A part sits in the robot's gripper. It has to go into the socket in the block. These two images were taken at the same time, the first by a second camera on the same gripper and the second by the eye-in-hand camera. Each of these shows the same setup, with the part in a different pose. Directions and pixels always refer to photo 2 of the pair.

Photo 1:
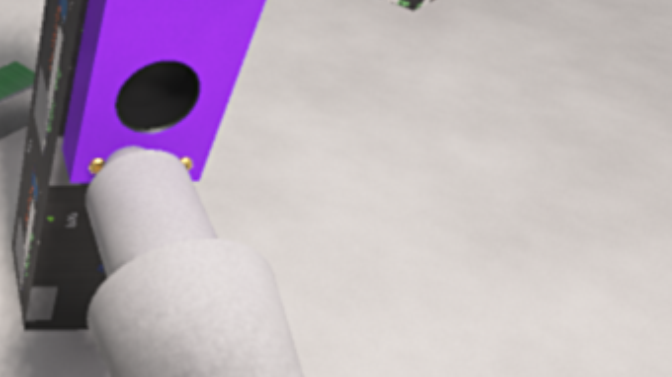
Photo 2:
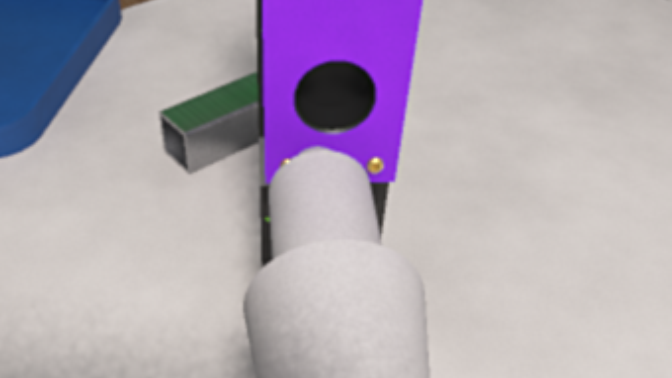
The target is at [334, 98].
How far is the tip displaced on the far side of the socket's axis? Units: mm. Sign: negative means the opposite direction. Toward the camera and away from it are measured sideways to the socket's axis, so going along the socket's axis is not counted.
15.8
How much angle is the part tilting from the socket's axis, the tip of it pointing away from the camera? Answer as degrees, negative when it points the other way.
0
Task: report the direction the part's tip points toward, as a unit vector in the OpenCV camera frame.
[-0.04, -0.76, 0.65]

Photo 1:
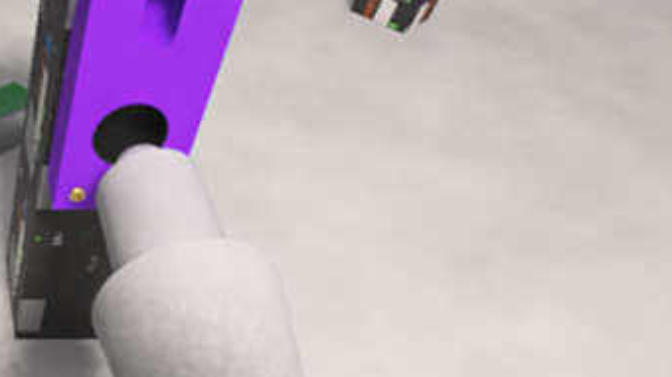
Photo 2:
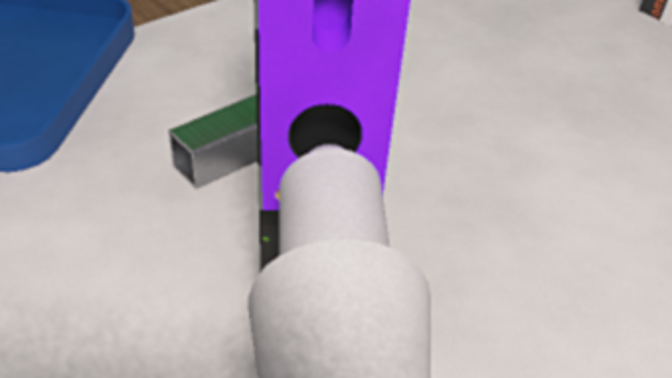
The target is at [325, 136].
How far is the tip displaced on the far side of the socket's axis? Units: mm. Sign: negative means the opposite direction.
0.2
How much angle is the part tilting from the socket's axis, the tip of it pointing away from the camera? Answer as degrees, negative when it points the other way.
0
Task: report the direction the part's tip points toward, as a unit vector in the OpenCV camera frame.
[0.00, -0.76, 0.65]

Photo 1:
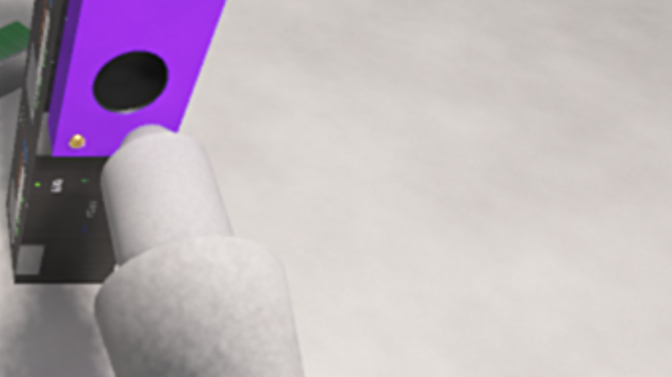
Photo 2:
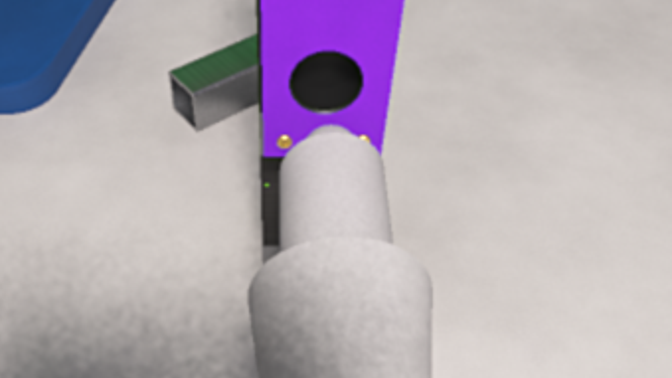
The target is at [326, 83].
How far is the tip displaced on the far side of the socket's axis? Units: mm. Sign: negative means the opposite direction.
0.4
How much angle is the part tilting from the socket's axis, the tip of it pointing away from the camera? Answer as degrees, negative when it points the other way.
0
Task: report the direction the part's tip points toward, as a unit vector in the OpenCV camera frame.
[0.00, -0.82, 0.58]

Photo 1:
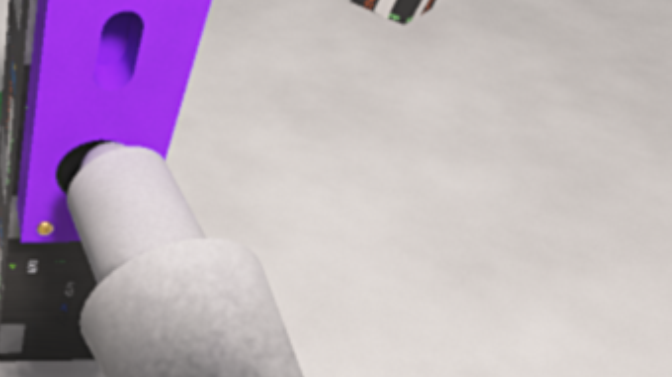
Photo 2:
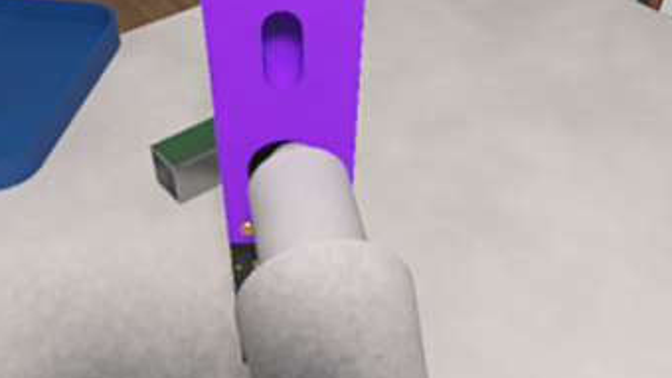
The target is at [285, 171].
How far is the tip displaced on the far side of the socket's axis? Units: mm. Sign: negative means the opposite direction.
-3.7
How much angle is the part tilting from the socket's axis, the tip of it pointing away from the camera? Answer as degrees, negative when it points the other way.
0
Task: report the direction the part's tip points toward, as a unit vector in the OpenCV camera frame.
[-0.13, -0.77, 0.63]

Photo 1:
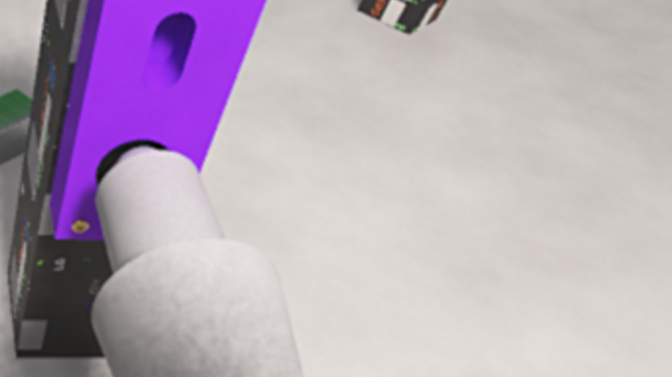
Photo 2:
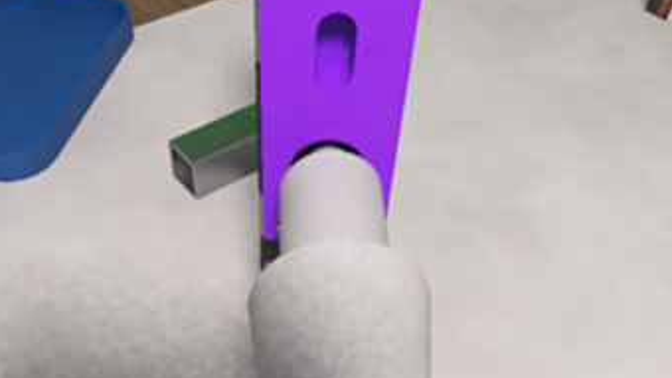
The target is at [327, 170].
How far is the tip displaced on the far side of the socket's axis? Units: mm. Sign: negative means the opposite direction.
-3.2
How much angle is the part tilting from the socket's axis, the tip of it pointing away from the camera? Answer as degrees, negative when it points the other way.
2
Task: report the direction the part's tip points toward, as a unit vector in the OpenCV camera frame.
[0.00, -0.76, 0.65]
